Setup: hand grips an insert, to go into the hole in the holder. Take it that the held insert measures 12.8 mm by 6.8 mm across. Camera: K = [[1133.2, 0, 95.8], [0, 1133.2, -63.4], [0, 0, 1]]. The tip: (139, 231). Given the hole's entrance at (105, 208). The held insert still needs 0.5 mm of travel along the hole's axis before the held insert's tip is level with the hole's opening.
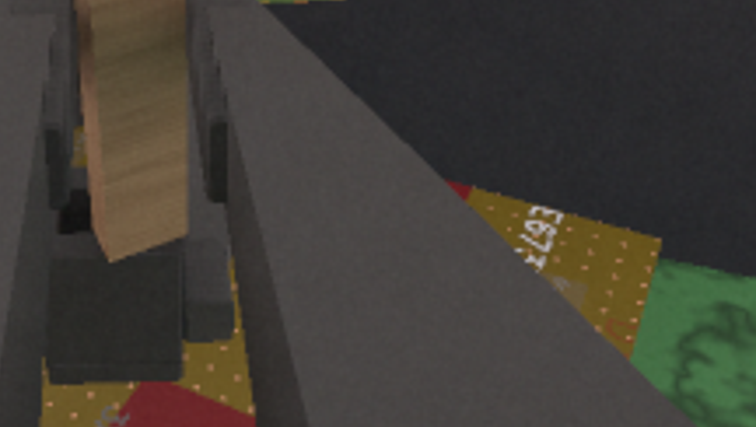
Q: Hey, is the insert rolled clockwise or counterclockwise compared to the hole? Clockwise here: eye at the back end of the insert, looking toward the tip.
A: counterclockwise

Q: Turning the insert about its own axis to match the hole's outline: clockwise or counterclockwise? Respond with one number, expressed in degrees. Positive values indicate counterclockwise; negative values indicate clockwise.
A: -21

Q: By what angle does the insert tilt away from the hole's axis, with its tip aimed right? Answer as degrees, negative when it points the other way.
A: 0

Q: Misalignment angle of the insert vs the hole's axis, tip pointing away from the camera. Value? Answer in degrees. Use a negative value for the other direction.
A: 0

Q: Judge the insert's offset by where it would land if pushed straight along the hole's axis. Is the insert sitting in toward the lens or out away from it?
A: in

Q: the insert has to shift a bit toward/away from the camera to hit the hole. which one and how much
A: away, 5.0 mm

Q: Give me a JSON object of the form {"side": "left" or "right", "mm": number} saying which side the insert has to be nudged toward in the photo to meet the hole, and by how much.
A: {"side": "left", "mm": 5.1}

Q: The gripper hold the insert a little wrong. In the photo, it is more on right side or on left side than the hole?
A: Right side

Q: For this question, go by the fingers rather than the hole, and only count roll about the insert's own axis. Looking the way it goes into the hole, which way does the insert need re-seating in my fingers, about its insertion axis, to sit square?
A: Clockwise

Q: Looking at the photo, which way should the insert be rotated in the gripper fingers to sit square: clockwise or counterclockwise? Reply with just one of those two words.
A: clockwise

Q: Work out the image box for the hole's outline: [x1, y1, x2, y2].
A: [58, 184, 153, 232]

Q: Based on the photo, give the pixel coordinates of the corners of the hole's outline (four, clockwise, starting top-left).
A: (59, 188), (150, 184), (153, 229), (58, 232)

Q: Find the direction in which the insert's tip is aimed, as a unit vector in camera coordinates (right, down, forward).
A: [0.05, 0.77, 0.64]

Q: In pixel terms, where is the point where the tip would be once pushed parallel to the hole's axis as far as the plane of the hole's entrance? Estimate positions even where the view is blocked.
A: (139, 233)
